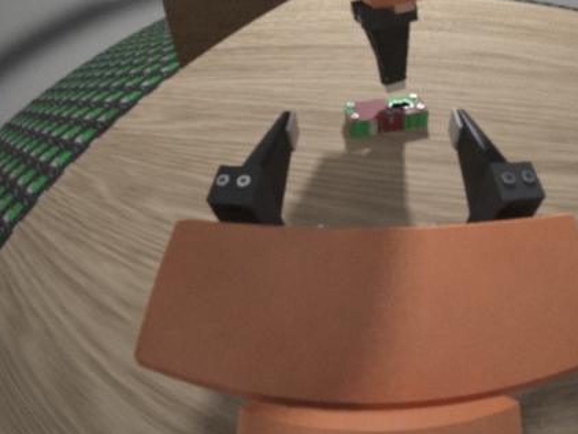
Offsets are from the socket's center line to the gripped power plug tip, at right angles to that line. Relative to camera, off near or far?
Far
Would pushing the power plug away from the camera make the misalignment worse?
Yes
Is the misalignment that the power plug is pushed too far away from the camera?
Yes
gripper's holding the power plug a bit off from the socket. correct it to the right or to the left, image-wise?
to the right
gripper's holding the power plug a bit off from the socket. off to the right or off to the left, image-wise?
to the left
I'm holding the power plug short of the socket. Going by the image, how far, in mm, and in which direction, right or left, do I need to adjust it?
4.8 mm, right
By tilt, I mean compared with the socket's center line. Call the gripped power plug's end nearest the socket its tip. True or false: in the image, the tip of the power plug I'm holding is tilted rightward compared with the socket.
True
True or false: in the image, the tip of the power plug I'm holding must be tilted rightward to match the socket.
False
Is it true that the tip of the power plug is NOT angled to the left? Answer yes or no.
yes
